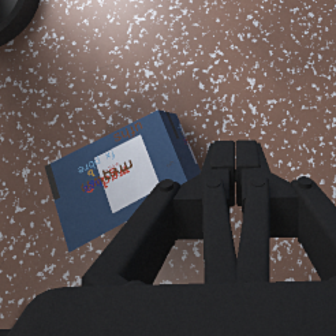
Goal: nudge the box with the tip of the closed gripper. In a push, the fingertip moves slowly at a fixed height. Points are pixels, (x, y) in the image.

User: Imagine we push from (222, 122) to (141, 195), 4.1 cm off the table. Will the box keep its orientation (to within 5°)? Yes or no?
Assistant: No
